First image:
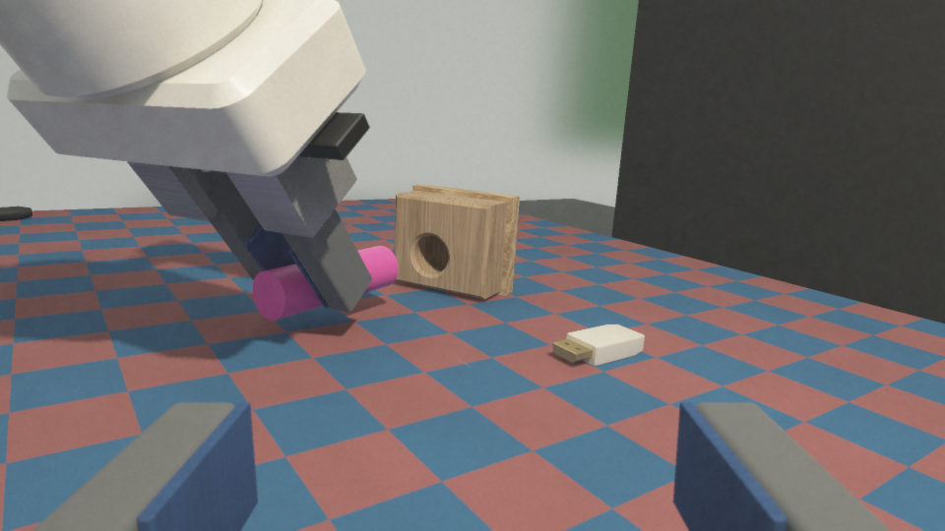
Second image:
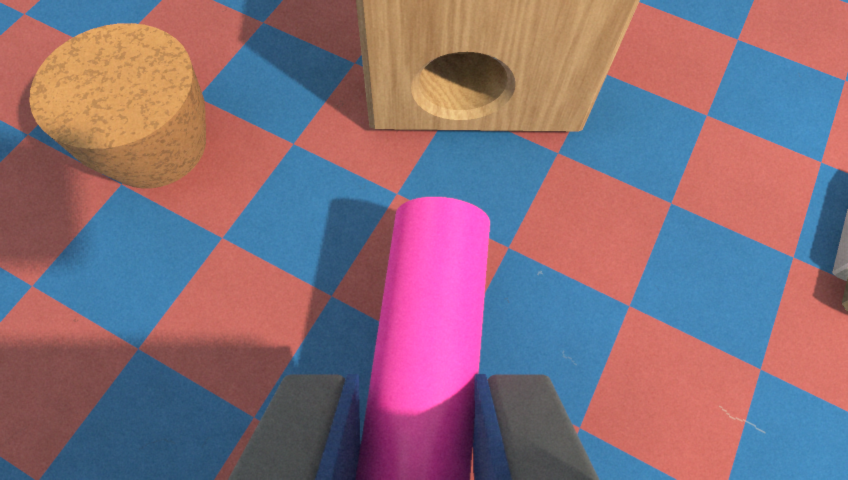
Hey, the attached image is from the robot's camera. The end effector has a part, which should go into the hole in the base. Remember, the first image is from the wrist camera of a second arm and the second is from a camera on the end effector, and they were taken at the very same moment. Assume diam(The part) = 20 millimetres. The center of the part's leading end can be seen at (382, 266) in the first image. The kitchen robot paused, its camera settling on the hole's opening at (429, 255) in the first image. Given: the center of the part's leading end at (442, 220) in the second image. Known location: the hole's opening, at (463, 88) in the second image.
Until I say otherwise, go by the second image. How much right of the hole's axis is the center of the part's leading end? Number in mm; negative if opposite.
-5
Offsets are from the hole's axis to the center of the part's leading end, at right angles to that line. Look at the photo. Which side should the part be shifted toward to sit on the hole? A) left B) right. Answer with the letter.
B
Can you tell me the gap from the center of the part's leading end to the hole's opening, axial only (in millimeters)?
35
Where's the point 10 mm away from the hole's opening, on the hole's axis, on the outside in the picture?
(464, 123)
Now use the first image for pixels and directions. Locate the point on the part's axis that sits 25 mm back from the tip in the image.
(345, 275)
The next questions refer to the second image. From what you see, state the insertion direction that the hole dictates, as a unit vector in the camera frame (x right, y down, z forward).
[0.00, -0.91, 0.42]
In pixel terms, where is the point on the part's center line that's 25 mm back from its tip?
(429, 334)
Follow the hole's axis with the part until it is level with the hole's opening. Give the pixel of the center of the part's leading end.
(440, 87)
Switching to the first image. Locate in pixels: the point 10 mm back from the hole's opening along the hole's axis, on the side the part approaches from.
(419, 258)
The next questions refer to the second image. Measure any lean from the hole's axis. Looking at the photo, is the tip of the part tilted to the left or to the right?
To the right.
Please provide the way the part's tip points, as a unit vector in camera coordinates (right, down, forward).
[0.11, -0.90, 0.42]
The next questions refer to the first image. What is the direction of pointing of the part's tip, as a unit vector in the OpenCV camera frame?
[0.55, -0.17, 0.81]
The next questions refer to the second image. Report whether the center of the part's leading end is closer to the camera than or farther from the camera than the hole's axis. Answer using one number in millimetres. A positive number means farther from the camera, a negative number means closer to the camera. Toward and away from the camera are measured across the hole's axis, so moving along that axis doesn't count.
-1
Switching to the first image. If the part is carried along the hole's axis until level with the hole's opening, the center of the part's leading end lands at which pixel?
(420, 253)
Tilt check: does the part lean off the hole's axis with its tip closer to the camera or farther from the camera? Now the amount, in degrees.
6° closer
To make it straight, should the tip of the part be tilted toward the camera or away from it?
The tip should be tilted 6° away from the camera.
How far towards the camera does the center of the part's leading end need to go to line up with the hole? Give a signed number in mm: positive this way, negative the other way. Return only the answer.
5
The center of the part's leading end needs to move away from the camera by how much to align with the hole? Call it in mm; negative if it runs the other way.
-5
